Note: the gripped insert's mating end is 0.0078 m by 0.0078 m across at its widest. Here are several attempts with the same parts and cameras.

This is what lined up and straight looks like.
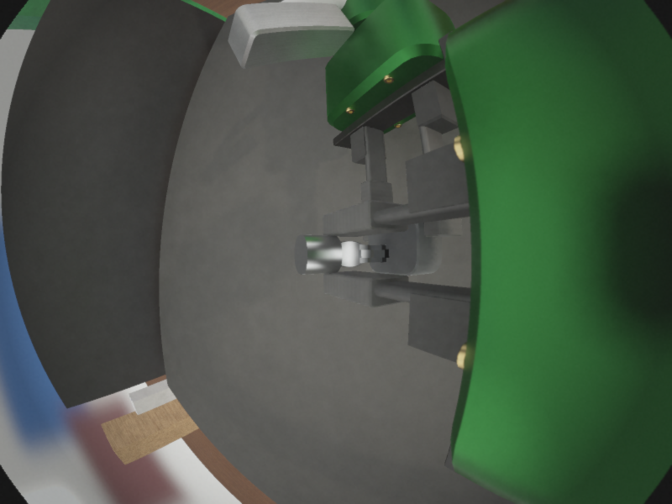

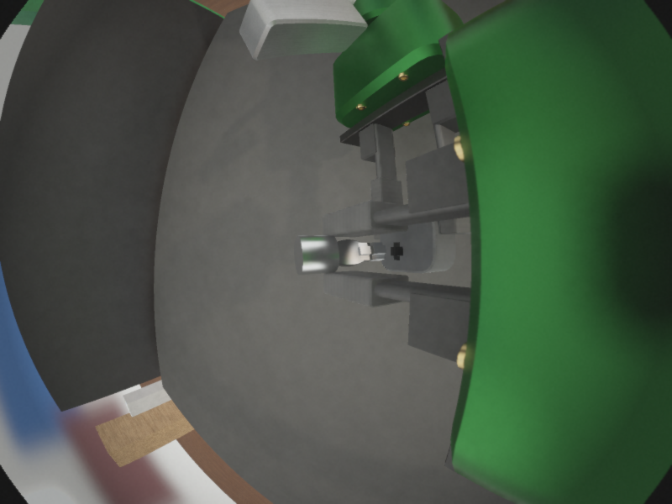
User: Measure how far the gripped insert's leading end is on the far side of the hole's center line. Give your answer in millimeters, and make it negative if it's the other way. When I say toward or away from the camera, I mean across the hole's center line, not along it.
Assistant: 2.6

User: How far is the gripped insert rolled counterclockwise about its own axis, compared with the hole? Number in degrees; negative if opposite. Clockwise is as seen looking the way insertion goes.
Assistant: 14.6

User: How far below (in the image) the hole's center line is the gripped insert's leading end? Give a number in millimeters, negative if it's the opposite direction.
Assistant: 0.0
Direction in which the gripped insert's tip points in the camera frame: [0.93, -0.05, 0.38]

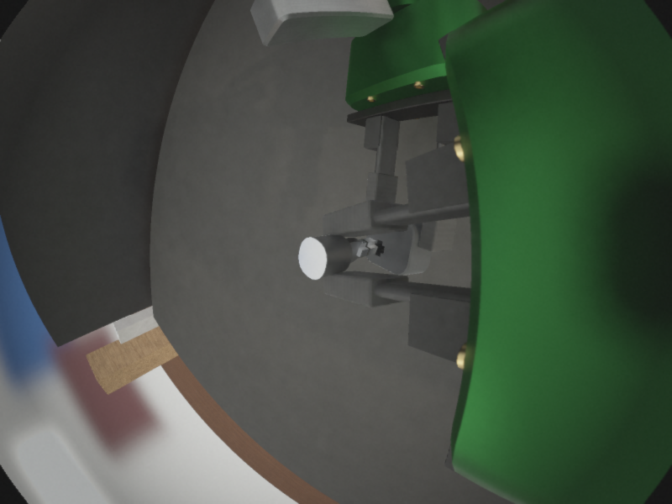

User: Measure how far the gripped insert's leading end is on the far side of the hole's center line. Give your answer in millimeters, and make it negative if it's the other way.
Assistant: -4.6

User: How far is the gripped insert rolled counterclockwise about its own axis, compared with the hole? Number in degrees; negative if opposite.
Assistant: -13.5

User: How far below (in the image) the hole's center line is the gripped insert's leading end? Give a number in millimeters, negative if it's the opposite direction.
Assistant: -1.0
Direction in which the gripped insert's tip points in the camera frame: [0.67, -0.13, 0.73]

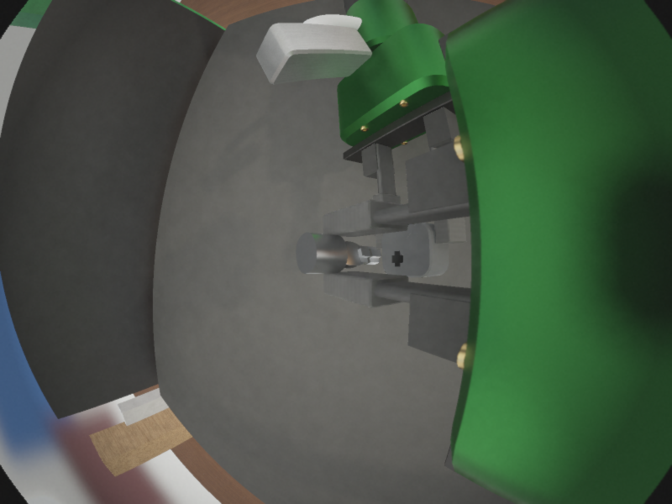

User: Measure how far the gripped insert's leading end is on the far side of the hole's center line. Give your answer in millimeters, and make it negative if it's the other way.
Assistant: -2.6

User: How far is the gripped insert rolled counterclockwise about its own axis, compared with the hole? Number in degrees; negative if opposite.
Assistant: 17.5

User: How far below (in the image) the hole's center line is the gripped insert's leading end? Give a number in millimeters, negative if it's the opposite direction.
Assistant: -1.6
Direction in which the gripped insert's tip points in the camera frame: [0.78, 0.04, 0.62]

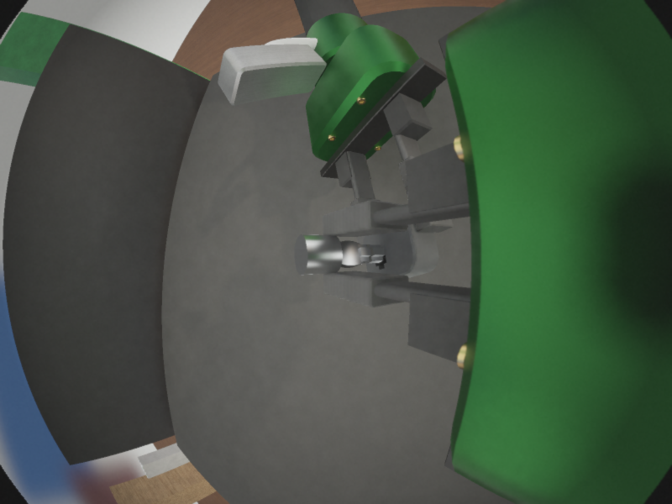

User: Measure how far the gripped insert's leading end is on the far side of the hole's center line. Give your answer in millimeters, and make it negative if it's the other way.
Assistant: -1.4

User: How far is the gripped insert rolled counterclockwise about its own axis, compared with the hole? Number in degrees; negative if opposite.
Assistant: 2.7

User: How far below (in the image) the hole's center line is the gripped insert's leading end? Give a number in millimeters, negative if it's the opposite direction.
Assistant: -3.2
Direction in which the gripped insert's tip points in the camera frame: [0.88, -0.01, 0.48]

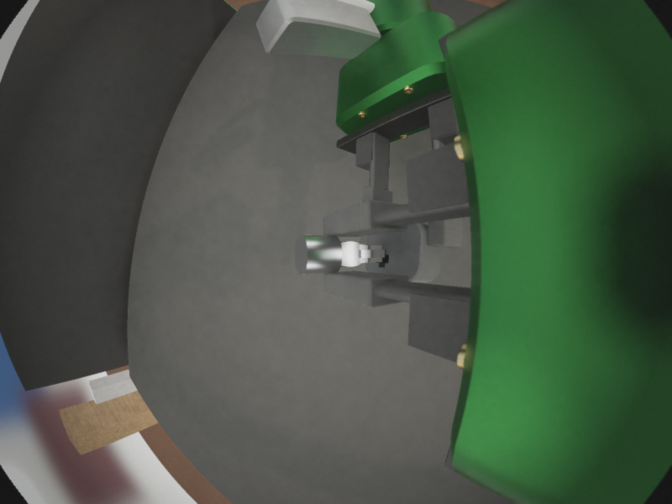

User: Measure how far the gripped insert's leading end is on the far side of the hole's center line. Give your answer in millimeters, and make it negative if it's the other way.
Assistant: -0.1

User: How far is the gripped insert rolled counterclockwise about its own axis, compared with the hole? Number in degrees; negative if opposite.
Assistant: 1.3

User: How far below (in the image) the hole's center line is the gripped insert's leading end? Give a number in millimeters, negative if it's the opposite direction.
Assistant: -2.2
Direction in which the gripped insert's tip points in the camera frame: [0.88, -0.01, 0.48]

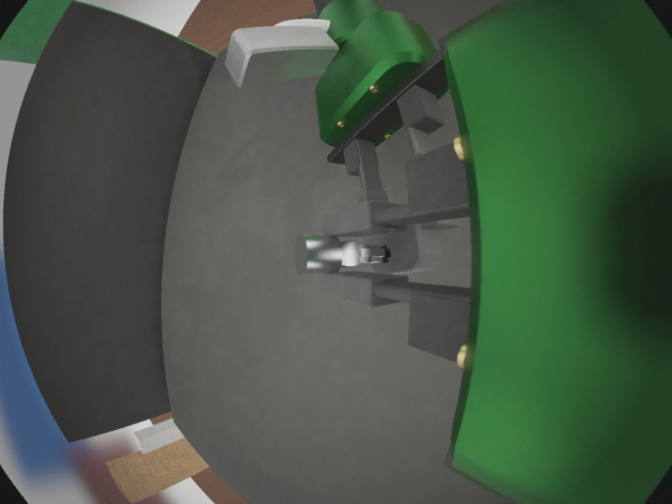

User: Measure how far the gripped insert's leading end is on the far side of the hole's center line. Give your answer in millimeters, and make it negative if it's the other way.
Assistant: 0.1

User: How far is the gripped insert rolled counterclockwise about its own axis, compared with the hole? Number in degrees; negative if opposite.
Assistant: 0.0

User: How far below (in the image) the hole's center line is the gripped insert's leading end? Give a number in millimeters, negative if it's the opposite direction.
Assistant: -0.2
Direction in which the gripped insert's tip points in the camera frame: [0.88, -0.01, 0.48]

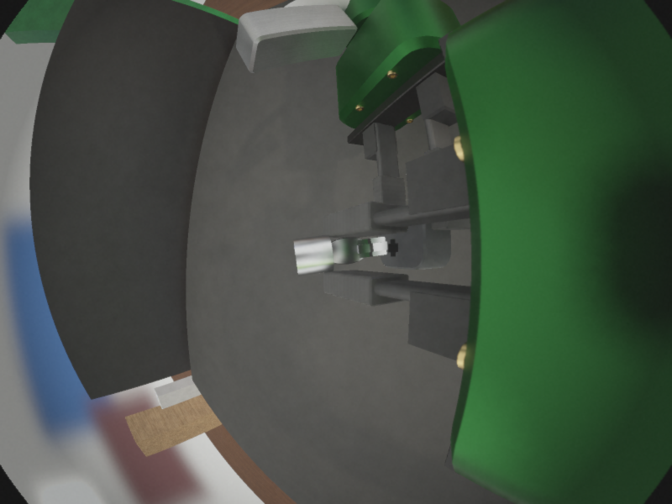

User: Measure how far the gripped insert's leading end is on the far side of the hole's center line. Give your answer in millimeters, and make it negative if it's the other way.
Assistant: -4.3

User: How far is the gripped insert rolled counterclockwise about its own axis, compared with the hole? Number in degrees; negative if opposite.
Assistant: -1.8

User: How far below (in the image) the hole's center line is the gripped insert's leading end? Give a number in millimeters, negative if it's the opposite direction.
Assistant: -1.1
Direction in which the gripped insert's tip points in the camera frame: [0.98, -0.14, 0.16]
